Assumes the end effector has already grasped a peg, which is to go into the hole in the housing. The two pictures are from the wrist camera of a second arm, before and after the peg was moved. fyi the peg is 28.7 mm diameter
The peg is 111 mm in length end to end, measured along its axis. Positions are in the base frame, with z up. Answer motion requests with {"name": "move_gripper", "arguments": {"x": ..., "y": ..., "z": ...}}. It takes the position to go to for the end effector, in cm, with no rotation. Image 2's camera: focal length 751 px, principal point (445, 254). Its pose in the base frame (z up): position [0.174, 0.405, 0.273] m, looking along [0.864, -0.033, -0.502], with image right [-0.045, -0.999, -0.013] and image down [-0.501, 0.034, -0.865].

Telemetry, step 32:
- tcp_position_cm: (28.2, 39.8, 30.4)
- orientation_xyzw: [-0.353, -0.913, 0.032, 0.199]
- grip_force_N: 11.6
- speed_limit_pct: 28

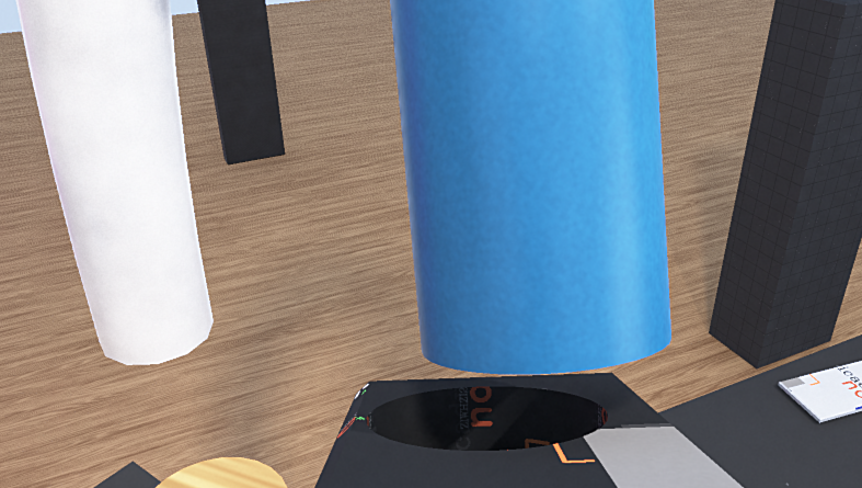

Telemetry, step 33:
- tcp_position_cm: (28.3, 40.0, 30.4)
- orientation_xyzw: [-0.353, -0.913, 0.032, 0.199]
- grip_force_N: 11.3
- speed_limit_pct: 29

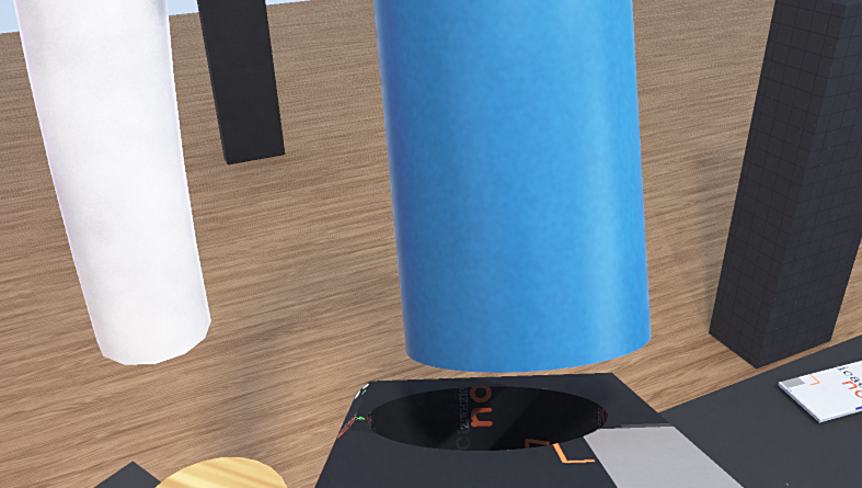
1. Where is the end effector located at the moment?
(28.3, 40.0, 30.4)
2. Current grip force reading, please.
11.3 N
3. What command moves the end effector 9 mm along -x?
{"name": "move_gripper", "arguments": {"x": 27.4, "y": 40.0, "z": 30.4}}
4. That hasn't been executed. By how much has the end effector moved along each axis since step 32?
(0.1, 0.2, 0.0)
